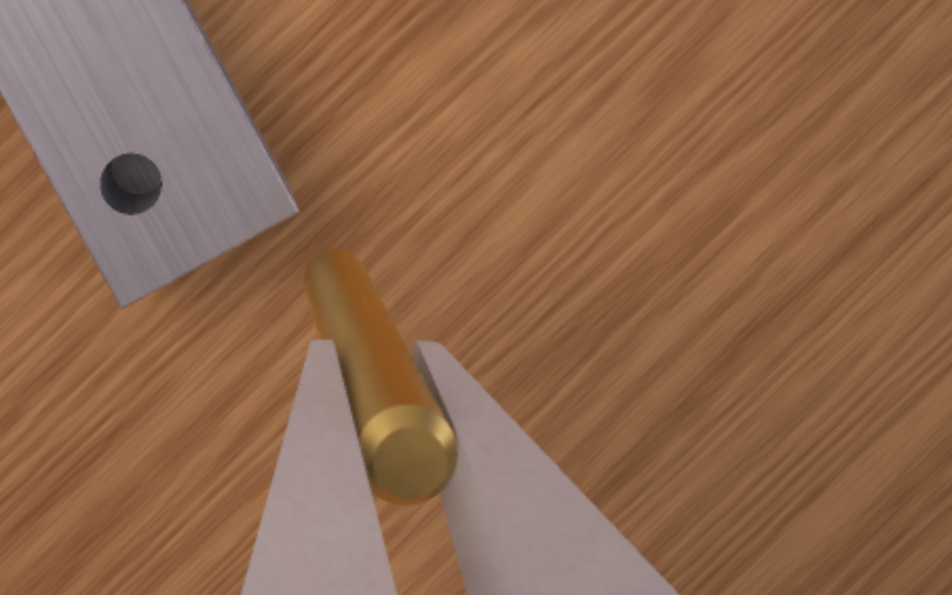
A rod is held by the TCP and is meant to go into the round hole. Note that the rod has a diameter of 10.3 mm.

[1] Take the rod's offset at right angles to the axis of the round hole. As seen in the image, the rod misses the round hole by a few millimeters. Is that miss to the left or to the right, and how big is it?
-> To the right, 32.6 mm

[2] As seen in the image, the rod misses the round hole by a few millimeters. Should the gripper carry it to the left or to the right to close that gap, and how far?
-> To the left, 32.6 mm

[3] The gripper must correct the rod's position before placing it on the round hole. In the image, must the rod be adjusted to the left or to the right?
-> To the left

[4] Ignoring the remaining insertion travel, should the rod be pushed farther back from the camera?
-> No.

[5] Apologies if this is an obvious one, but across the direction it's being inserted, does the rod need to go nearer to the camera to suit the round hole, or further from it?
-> nearer
